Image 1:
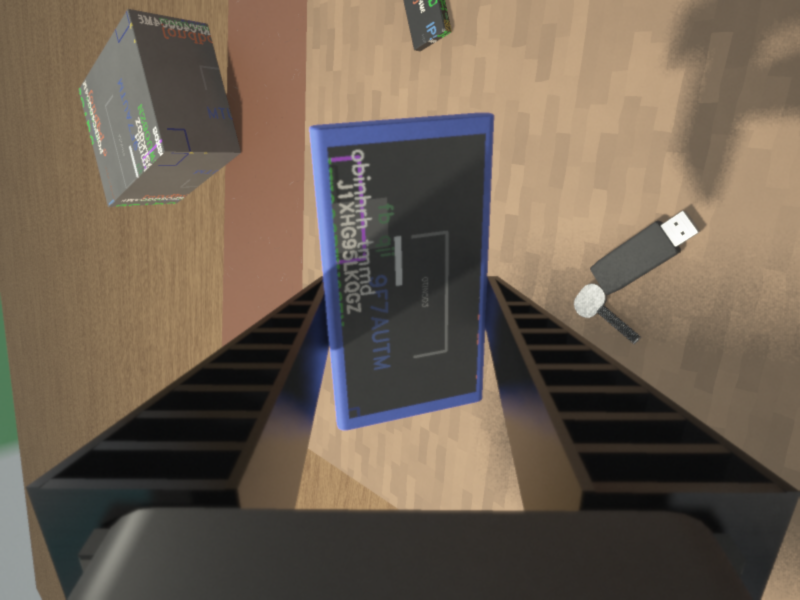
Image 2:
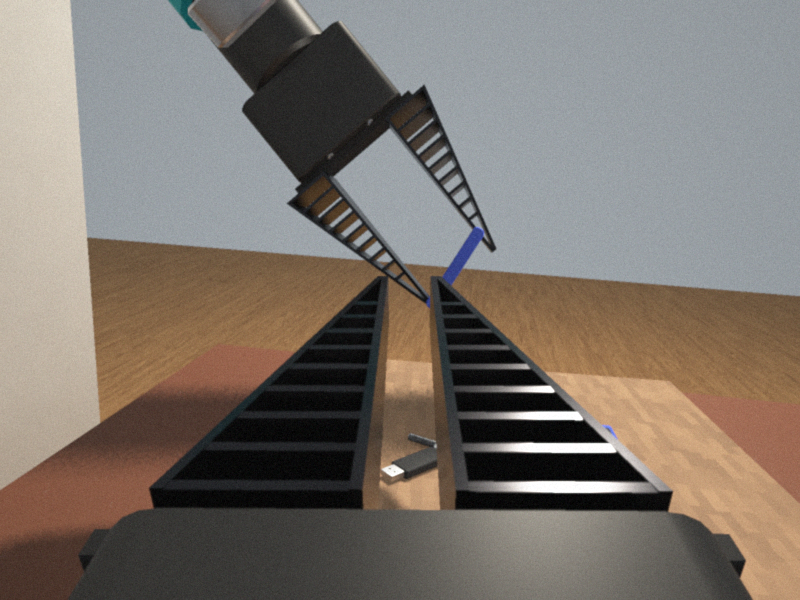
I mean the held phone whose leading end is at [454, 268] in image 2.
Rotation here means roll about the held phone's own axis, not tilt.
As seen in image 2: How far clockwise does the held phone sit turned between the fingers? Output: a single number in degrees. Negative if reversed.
-18.3
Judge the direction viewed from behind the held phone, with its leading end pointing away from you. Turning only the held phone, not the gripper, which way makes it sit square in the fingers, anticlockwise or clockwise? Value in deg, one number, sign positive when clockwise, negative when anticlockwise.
-18.3
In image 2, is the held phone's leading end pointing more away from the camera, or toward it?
Toward
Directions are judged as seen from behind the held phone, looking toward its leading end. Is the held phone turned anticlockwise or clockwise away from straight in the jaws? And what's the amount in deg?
Clockwise, 18.3°
